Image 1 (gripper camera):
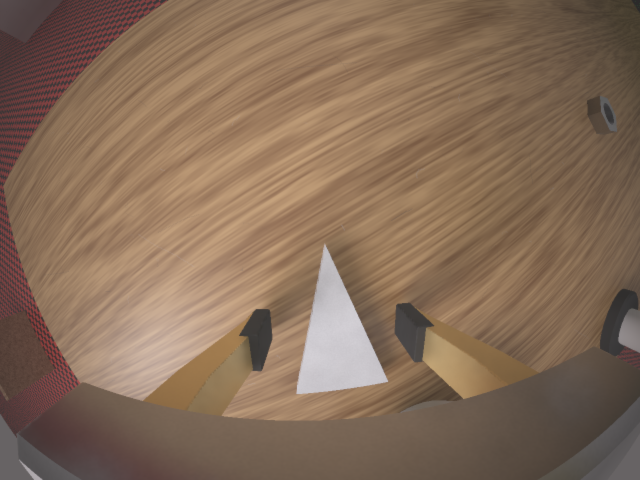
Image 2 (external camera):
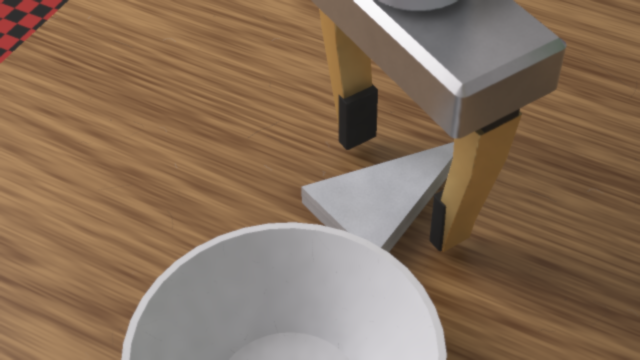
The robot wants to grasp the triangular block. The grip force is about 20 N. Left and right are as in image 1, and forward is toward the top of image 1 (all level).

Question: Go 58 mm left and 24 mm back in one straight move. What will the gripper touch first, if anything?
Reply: The triangular block
